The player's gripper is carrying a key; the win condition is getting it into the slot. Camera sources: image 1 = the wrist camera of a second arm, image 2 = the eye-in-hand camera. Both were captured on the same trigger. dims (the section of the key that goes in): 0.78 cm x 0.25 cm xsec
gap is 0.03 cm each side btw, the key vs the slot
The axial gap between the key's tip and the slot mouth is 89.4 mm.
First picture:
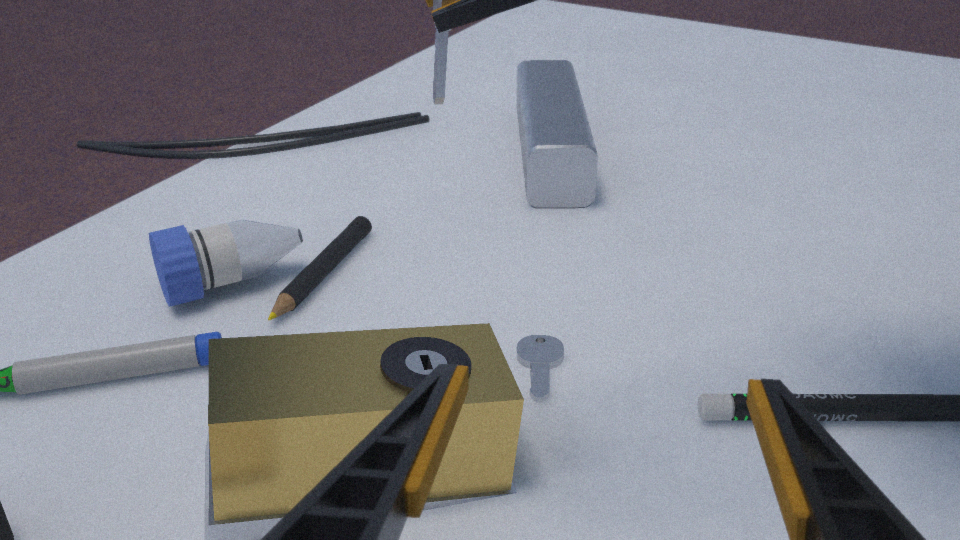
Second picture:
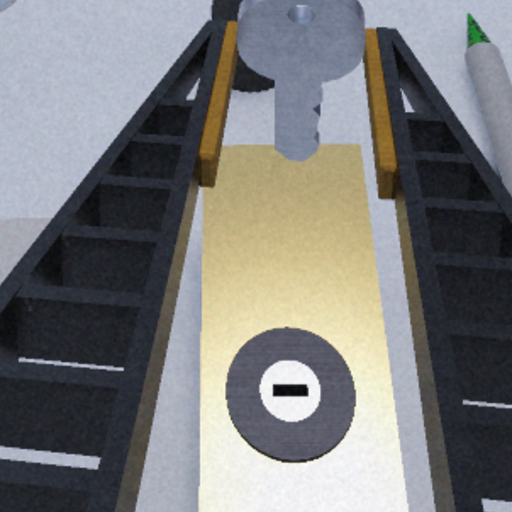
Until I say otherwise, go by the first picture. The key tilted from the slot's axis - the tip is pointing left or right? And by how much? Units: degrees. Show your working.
Tip at [438, 103]
20 mm back along its center line: [441, 32]
If it were straight, that would be at [443, 32]
The difference has a component of 1.6 px left
At about 3.71 px/mm, that's 1.6 / 3.71 = 0.4 mm
Its rear end leans asin(0.4 / 20) = 1° that way, so its tip points right
So: right, 1°

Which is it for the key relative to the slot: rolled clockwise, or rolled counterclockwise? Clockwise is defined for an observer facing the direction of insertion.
clockwise
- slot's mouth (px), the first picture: [426, 362]
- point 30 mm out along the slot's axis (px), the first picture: [432, 284]
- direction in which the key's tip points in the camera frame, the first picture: [-0.07, 0.86, 0.50]
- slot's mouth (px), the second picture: [290, 390]
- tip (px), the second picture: [297, 155]
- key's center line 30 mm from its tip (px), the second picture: [300, 36]
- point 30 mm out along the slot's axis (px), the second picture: [292, 329]
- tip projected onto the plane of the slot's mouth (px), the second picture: [290, 379]
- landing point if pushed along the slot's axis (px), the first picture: [418, 362]
